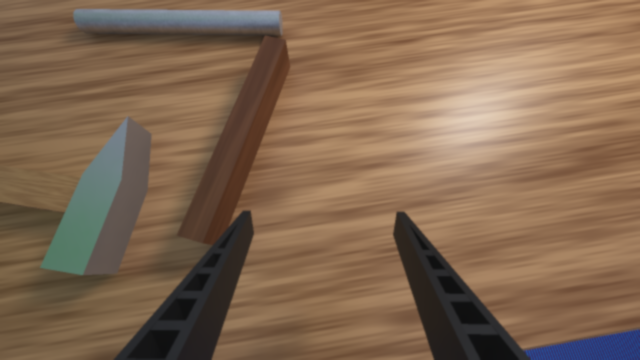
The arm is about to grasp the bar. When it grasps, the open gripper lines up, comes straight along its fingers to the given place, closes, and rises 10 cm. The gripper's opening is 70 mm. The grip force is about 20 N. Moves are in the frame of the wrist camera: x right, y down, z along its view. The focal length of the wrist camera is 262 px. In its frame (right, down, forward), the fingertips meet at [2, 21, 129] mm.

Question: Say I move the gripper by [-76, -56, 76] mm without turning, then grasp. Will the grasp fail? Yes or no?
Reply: No

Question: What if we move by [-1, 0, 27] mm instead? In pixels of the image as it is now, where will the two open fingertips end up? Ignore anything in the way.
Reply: [262, 215] and [380, 216]

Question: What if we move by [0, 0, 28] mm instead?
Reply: [264, 214] and [381, 215]

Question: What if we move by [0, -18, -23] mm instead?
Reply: [237, 186] and [411, 187]

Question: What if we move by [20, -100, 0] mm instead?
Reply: [292, 20] and [434, 20]
